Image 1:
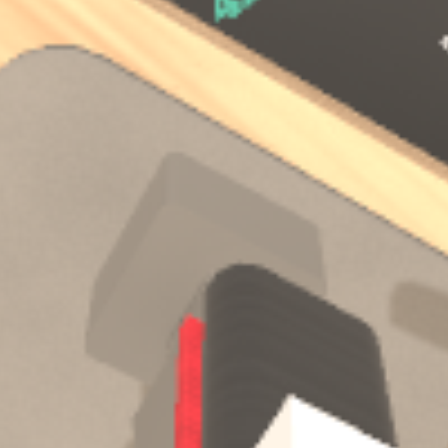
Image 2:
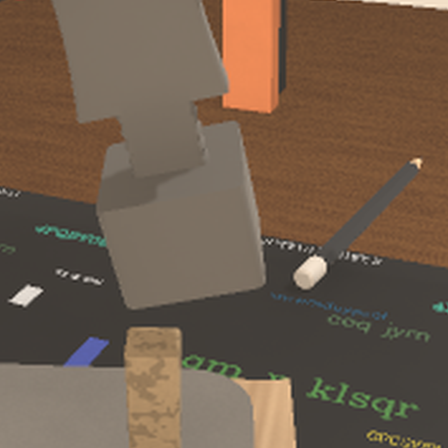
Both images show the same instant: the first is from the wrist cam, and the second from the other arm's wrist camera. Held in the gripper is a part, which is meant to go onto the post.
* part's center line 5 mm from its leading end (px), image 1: (205,276)
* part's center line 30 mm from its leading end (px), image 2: (146,72)
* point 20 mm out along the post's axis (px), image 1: (181,322)
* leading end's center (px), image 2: (195,260)
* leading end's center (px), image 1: (205,259)
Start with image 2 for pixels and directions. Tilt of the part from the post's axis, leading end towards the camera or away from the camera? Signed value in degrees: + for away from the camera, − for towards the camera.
4
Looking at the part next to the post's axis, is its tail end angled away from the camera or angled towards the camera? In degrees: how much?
towards, 4°
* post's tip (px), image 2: (152,342)
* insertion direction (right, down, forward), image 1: [-0.05, -0.29, 0.95]
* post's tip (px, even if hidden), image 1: (180,287)
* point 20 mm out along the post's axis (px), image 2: (149,226)
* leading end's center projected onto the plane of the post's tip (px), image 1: (203,238)
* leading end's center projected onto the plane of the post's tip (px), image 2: (196,340)
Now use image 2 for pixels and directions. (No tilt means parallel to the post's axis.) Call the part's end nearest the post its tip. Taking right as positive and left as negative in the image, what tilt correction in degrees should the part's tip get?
-12°
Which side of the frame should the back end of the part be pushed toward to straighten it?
Right
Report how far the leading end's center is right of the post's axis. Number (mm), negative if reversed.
6.5
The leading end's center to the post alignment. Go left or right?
left
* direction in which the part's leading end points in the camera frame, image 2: [0.24, 0.87, 0.44]
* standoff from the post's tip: 14.2 mm
